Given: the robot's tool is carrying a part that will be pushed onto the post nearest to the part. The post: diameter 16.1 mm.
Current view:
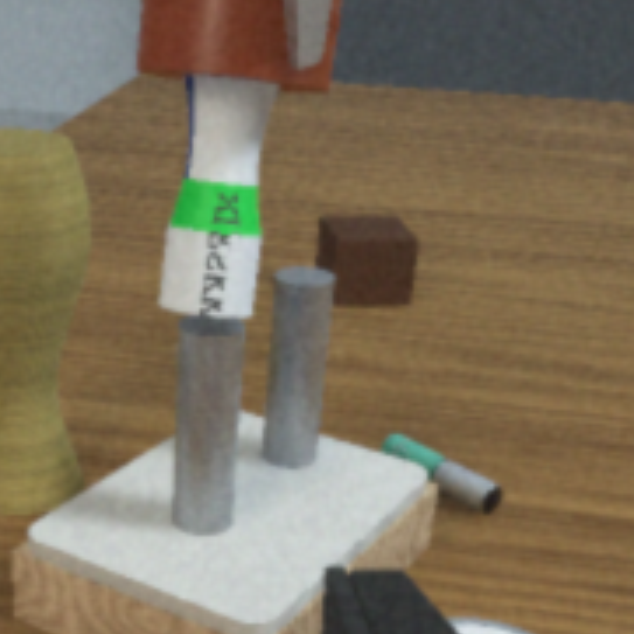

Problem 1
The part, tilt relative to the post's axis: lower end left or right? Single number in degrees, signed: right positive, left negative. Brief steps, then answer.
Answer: Lower end at (205, 310)
50 mm back along its center line: (231, 87)
If it were straight, that would be at (215, 89)
The difference has a component of 15.9 px right
At about 4.56 px/mm, that's 15.9 / 4.56 = 3.5 mm
Its tail end leans asin(3.5 / 50) = 4° that way, so its lower end points left
=> -4
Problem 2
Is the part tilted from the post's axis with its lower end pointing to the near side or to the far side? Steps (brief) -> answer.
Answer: If it were straight, the part would be seen about 70° from end-on
It's seen about 83° from end-on
Its tail end leans 83 - 70 = 13° to the far side, so its lower end points to the near side
=> Near side
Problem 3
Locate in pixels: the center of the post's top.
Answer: (211, 324)
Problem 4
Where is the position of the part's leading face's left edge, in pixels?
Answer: (159, 305)
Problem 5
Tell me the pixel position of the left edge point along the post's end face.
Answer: (178, 323)
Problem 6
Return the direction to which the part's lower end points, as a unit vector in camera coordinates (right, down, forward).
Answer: [-0.11, 0.95, 0.28]
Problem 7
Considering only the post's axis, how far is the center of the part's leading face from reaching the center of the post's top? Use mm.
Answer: 5.1 mm
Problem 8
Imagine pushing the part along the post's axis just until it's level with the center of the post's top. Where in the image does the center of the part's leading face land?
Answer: (204, 330)
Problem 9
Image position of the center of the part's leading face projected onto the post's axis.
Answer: (212, 304)
